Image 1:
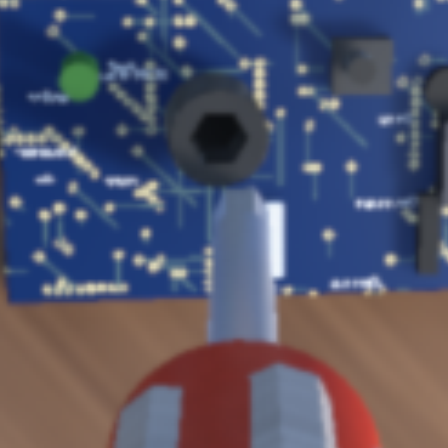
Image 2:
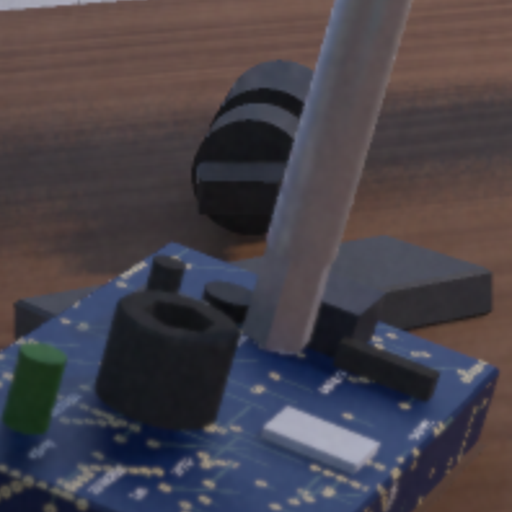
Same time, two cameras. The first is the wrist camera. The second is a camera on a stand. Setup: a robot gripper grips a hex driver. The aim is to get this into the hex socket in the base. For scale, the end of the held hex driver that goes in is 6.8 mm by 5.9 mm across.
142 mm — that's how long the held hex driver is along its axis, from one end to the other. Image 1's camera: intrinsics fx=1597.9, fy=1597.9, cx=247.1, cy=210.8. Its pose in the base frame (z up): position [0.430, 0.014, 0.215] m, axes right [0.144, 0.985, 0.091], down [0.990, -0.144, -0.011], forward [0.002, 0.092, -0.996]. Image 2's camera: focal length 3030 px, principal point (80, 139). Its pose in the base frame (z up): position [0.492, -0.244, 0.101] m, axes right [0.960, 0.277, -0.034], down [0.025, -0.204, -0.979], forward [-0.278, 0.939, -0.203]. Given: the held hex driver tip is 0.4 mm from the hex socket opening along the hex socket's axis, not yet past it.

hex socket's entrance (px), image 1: (219, 138)
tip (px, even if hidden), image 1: (241, 211)
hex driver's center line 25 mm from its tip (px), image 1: (242, 284)
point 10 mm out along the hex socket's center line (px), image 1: (226, 160)
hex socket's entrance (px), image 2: (179, 316)
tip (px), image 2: (274, 339)
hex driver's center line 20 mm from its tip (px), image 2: (328, 154)
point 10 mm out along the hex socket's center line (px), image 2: (205, 221)
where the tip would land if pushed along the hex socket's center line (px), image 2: (273, 342)
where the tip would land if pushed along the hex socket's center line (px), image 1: (241, 210)
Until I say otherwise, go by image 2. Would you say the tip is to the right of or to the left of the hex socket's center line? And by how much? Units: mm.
right, 9.4 mm
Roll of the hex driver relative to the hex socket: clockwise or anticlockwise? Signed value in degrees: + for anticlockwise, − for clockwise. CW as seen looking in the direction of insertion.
4
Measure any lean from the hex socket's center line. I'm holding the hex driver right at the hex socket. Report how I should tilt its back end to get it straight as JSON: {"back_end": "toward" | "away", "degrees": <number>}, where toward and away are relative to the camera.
{"back_end": "away", "degrees": 5}
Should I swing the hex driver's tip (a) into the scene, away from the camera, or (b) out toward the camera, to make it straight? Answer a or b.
b
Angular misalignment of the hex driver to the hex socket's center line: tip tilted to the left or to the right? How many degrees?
0°
